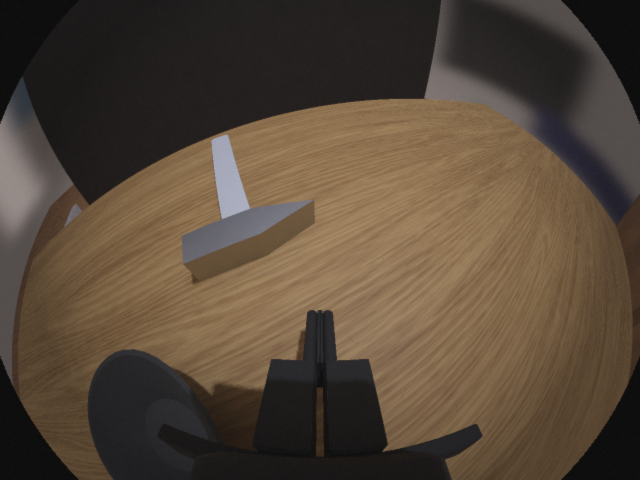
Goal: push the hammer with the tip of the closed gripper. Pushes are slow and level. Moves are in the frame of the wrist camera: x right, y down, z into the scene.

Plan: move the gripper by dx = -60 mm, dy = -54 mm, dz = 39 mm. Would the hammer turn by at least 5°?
No
